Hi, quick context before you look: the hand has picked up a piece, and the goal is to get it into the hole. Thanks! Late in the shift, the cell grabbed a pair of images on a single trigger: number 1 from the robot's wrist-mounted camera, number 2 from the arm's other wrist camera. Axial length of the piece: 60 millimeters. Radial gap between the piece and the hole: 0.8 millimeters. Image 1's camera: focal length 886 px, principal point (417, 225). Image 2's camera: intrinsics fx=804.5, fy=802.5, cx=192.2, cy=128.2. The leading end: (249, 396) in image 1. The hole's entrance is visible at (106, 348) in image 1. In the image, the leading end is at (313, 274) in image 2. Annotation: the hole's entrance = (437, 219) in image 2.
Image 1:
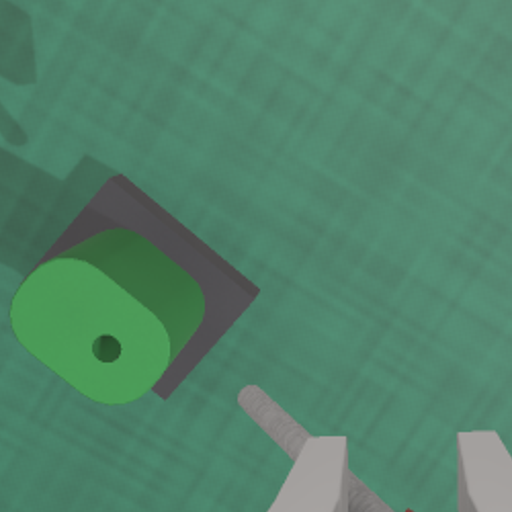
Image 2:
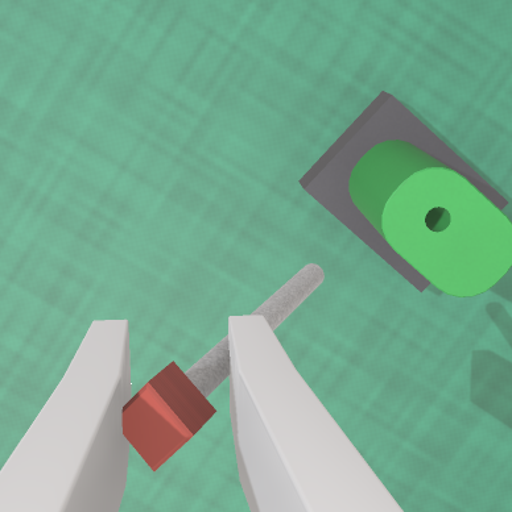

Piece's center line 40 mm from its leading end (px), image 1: (357, 501)
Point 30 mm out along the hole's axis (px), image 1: (47, 405)
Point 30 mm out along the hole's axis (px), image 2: (492, 265)
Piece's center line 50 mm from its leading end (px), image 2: (188, 392)
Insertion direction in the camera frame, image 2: [-0.03, -0.17, 0.99]
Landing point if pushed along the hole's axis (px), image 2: (289, 226)
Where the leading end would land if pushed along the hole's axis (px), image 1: (273, 341)

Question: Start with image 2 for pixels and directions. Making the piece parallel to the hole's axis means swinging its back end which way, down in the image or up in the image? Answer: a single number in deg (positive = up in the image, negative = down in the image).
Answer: -1

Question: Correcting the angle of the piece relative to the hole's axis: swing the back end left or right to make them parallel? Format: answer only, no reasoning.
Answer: Right

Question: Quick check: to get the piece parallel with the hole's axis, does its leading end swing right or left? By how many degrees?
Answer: Left, 28°

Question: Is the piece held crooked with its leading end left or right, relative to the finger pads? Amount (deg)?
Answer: Right, 28°

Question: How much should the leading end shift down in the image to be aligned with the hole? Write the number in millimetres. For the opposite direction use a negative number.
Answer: -1.2

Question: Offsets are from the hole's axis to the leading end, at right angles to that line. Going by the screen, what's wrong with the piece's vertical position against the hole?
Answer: It's low

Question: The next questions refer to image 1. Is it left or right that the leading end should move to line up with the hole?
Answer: Left

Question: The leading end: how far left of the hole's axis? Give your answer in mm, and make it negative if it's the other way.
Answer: -32.5
